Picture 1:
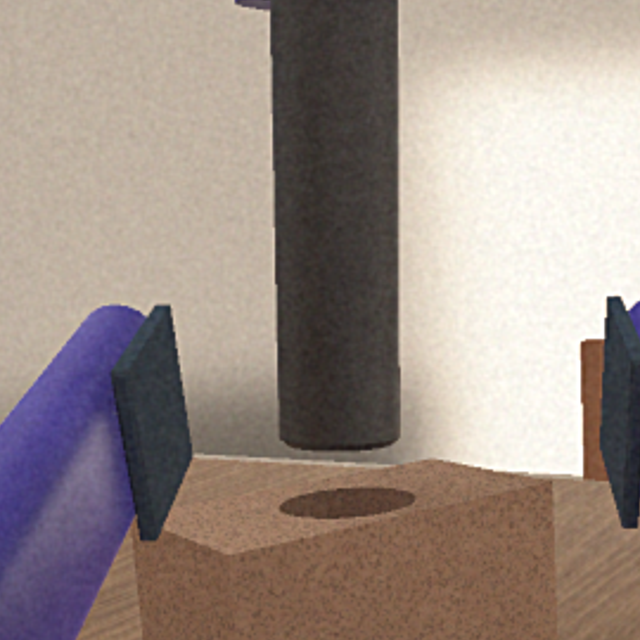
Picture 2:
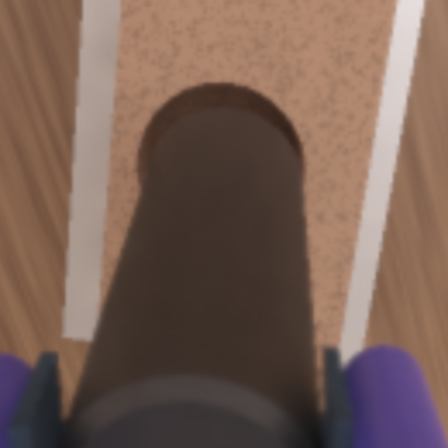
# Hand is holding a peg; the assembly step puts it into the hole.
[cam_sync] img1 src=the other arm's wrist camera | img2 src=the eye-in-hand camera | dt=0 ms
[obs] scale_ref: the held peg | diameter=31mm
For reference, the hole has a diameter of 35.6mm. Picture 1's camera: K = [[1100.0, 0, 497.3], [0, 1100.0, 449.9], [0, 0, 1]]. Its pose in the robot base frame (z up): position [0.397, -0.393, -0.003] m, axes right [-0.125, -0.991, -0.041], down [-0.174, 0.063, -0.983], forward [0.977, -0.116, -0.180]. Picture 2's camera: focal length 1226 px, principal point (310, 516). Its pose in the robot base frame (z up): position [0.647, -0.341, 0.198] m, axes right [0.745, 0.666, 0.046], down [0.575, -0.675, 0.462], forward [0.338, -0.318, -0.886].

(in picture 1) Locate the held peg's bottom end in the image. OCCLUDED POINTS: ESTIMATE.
(340, 443)
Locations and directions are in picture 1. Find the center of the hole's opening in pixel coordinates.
(347, 502)
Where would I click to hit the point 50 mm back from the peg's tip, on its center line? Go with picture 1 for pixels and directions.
(337, 246)
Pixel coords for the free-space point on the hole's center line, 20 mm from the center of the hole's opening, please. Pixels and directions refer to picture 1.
(342, 426)
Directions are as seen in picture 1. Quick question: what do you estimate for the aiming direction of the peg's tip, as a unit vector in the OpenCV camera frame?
[-0.01, 0.99, 0.15]
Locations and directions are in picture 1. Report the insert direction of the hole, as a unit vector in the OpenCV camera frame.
[0.04, 0.98, 0.18]
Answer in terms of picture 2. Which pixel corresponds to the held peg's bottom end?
(225, 185)
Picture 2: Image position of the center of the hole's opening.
(221, 170)
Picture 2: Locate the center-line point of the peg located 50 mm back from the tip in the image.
(215, 269)
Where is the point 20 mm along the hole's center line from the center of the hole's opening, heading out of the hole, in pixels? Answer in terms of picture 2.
(219, 192)
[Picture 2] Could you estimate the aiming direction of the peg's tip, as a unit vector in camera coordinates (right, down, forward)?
[-0.03, -0.51, 0.86]
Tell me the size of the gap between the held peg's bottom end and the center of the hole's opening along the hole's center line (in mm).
15.3 mm
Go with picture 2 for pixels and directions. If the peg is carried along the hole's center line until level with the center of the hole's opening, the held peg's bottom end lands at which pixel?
(226, 168)
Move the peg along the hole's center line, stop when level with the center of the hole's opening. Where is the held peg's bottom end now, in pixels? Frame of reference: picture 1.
(344, 501)
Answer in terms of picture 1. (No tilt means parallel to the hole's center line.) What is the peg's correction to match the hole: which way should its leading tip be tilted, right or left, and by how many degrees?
Right, 3 degrees
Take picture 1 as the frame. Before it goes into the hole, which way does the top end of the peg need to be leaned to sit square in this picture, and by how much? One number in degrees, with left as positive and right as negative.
3°
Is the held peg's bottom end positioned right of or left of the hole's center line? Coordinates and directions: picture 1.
left
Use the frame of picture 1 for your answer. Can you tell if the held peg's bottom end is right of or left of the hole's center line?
left
